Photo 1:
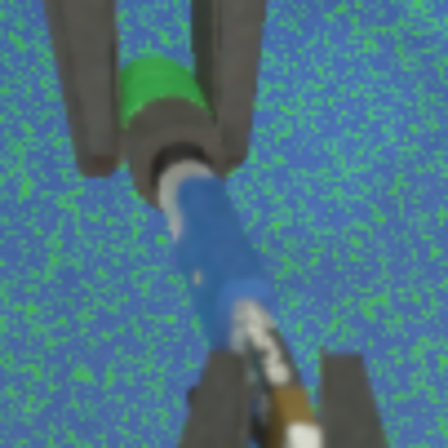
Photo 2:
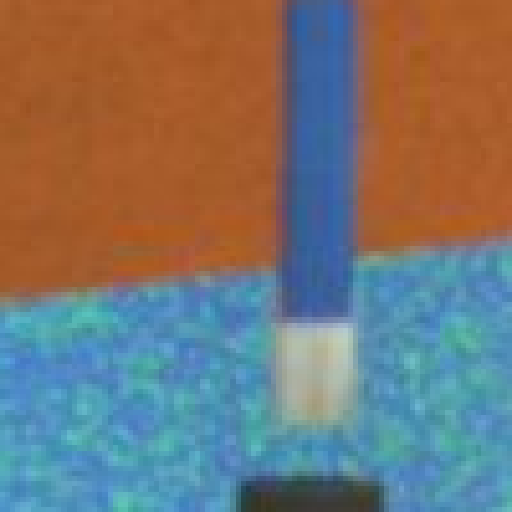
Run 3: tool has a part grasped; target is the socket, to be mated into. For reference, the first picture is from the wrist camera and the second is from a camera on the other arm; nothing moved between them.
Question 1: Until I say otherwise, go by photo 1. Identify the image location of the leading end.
(186, 187)
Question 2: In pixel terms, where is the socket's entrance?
(181, 171)
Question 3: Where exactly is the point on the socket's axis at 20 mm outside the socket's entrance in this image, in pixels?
(209, 243)
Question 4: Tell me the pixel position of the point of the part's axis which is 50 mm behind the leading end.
(272, 398)
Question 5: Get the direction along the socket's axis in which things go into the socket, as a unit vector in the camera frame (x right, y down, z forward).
[-0.23, -0.54, 0.81]
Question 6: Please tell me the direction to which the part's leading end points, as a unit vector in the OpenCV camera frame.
[-0.24, -0.54, 0.81]
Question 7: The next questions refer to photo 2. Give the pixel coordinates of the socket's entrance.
(311, 479)
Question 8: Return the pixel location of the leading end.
(313, 423)
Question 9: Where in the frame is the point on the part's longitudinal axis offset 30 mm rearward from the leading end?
(318, 59)
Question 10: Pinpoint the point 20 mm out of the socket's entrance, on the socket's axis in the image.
(315, 240)
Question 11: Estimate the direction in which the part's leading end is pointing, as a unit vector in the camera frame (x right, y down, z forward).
[-0.02, 0.99, 0.14]
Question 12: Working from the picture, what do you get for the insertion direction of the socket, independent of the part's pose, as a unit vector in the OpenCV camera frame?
[-0.02, 0.99, 0.14]
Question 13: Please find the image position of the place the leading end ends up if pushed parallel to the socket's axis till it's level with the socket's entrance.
(312, 479)
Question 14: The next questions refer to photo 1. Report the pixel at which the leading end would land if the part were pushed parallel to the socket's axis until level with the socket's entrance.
(180, 171)
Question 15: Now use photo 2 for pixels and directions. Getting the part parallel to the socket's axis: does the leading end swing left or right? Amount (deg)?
0 degrees
